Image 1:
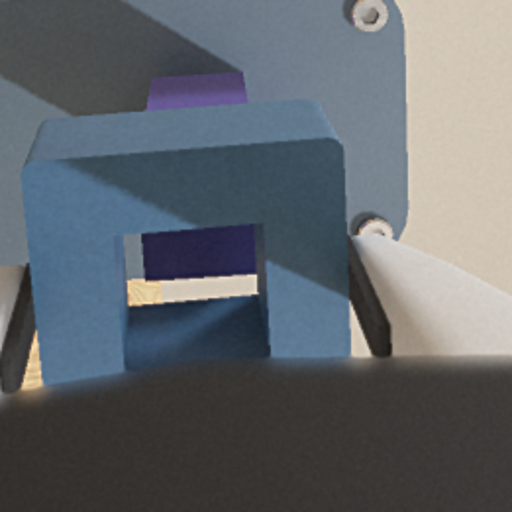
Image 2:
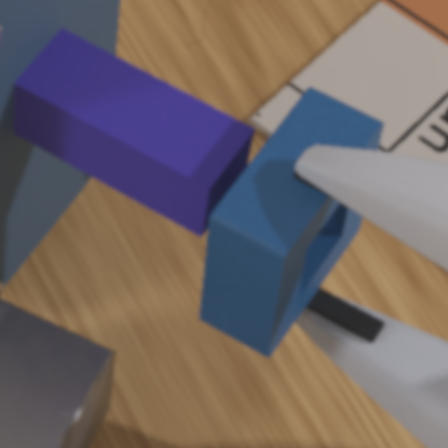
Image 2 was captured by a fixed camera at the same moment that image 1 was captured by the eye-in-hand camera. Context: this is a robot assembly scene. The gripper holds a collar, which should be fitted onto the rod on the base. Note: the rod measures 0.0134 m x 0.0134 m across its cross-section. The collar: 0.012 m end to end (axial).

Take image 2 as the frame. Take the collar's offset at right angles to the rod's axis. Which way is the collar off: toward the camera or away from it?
Away from the camera, 0.8 mm.
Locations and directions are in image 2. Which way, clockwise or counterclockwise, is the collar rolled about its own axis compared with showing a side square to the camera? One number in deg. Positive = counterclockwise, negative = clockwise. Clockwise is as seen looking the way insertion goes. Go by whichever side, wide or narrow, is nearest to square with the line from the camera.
-33
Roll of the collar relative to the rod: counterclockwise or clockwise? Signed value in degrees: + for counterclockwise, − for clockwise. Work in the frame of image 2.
0
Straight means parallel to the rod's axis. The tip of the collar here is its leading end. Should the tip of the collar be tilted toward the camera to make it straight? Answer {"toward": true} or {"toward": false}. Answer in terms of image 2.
{"toward": true}
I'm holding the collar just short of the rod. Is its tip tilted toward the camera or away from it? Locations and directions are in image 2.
Away from the camera.
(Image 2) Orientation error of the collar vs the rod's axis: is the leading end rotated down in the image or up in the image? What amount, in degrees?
Down, 1 degree
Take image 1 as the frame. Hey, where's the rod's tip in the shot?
[200, 222]
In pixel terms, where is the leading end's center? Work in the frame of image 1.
[189, 239]
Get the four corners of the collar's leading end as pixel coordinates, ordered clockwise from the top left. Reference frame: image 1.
[37, 118], [320, 96], [331, 352], [62, 378]
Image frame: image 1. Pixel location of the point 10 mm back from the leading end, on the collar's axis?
[192, 286]
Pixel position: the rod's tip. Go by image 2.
[228, 183]
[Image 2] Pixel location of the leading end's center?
[253, 204]
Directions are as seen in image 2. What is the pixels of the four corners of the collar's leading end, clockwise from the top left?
[311, 82], [292, 195], [197, 322], [208, 215]
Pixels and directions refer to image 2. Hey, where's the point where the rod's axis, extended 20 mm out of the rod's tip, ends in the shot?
[344, 246]
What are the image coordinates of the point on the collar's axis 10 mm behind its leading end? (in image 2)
[311, 234]
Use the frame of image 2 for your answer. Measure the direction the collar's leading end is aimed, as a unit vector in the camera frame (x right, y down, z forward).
[-0.81, -0.45, 0.37]
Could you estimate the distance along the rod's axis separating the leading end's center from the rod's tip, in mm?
4.8 mm
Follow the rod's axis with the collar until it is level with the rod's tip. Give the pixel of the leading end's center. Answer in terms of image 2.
[225, 189]
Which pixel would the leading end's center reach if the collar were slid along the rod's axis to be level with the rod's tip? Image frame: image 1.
[189, 219]
